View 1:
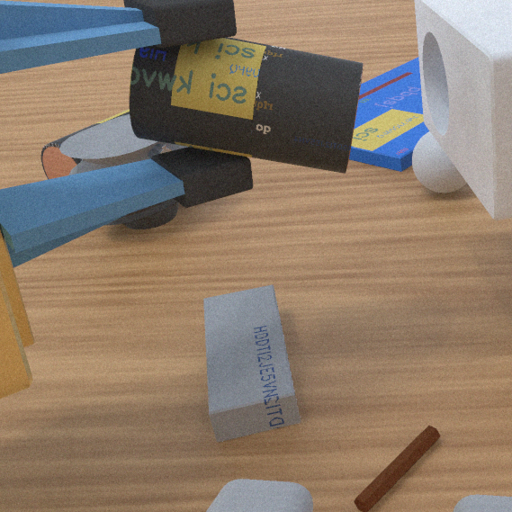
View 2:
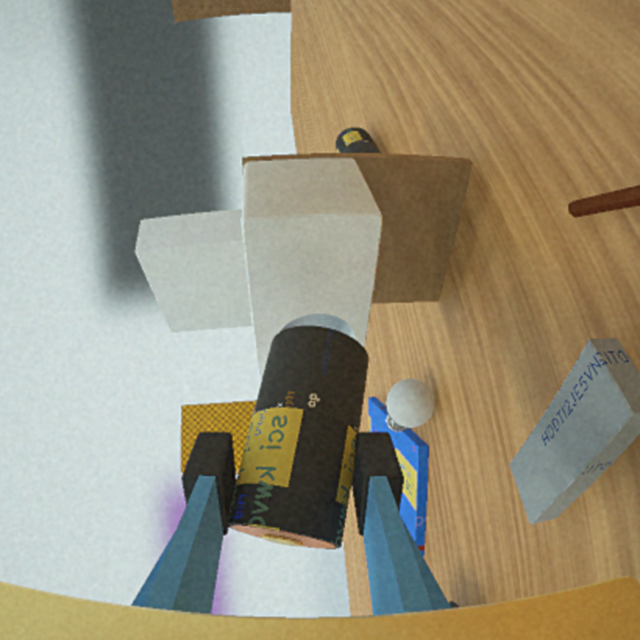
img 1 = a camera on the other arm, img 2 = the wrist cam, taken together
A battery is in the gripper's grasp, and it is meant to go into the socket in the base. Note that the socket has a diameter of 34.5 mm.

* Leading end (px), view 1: (354, 119)
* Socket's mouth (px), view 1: (435, 84)
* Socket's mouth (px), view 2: (315, 343)
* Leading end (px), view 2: (319, 353)
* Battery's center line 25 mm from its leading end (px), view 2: (306, 422)
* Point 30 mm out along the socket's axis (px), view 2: (323, 399)
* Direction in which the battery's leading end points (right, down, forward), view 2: [0.18, -0.87, 0.45]
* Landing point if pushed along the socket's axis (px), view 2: (309, 292)
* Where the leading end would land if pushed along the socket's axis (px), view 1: (458, 103)
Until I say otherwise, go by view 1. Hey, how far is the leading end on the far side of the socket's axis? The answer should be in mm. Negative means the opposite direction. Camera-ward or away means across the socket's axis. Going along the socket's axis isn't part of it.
-27.7
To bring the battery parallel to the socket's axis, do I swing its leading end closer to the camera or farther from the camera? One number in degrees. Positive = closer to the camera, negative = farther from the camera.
-6
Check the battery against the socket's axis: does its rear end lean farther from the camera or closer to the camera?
Farther
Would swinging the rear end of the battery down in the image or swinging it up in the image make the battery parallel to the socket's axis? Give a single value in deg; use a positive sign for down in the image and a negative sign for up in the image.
19
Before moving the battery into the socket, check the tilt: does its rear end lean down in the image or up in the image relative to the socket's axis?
Up
